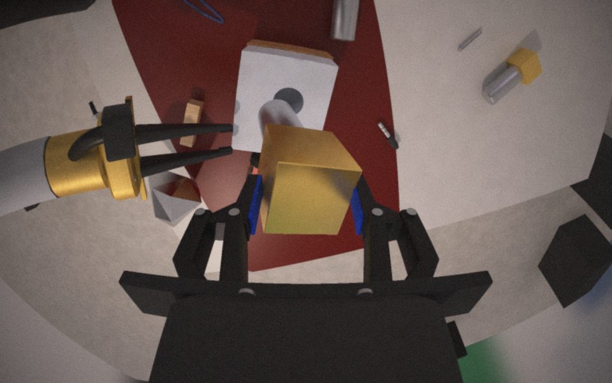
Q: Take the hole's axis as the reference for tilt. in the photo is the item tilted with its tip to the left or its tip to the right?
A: left

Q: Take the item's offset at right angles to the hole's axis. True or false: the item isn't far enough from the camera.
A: True

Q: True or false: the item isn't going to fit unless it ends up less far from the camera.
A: False

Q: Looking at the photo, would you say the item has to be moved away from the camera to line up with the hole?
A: Yes

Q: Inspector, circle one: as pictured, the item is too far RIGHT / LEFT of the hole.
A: Left
